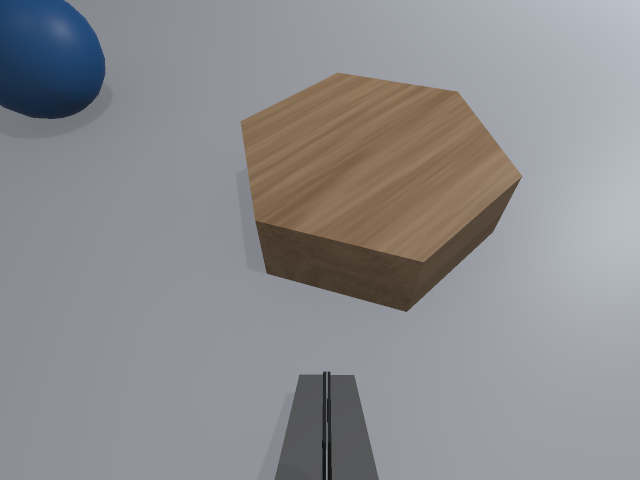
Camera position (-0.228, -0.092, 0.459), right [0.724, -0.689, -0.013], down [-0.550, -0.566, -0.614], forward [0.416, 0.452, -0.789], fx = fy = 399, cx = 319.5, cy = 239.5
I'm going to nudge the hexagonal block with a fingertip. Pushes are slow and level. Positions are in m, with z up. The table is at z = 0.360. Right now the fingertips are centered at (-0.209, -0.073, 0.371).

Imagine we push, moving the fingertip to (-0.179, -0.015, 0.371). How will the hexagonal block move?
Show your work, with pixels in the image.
The push goes from (326, 392) to (267, 187).
In the image, it goes mostly up.
The center of mass is at (367, 177).
The push's line passes left of the center of mass.
Pushing up, left of the center of mass, turns it clockwise.
Answer: It slides, and turns clockwise by about 30° (seen from above).

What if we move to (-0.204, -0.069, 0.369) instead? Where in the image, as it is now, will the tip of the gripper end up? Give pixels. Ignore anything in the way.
(332, 365)
